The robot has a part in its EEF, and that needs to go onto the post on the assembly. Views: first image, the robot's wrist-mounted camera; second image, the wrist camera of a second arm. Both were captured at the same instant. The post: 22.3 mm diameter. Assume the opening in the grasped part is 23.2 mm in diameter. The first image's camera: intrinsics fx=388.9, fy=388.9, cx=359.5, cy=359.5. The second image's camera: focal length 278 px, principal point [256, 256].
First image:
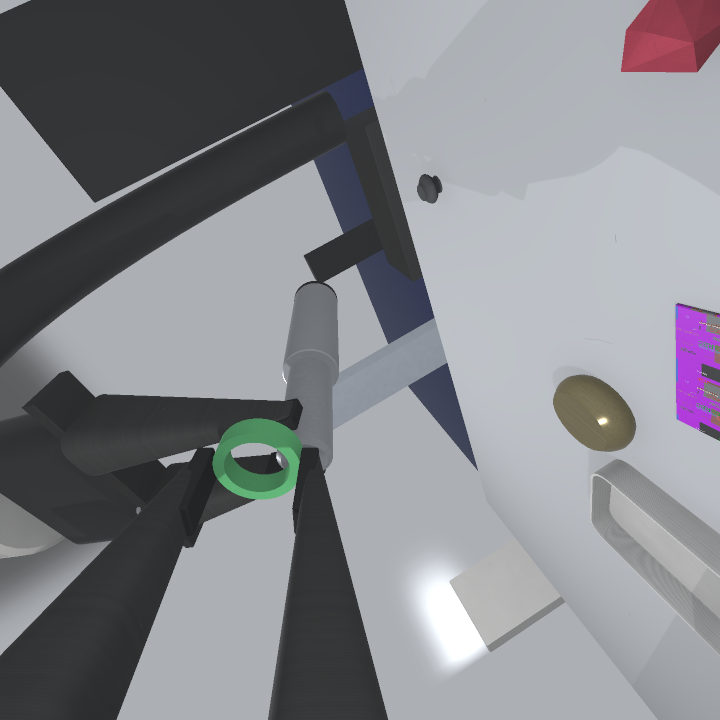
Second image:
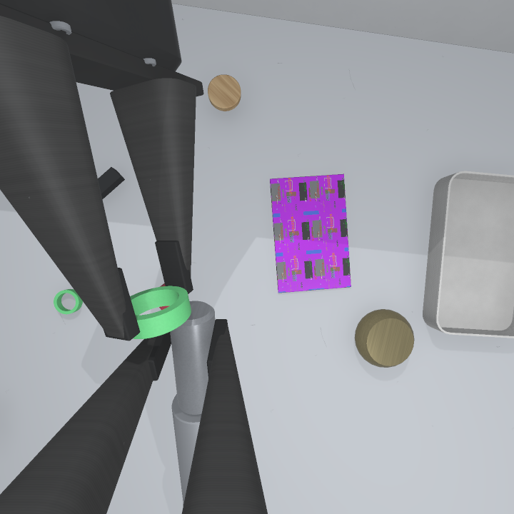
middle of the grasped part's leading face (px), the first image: [262, 451]
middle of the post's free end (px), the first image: [304, 460]
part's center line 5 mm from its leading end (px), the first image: [259, 460]
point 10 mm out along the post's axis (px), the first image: [303, 481]
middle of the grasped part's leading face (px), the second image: [156, 318]
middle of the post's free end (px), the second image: [191, 309]
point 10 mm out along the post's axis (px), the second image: [190, 291]
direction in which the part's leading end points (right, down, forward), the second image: [0.11, 0.94, 0.32]
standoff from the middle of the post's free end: 2 mm
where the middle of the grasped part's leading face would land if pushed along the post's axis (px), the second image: [157, 322]
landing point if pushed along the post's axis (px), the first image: [262, 447]

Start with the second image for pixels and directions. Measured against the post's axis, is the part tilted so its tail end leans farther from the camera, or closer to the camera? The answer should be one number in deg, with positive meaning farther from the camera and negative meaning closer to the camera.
2.6

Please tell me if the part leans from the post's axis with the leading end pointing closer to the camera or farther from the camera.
closer

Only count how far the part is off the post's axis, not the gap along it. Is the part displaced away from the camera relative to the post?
No
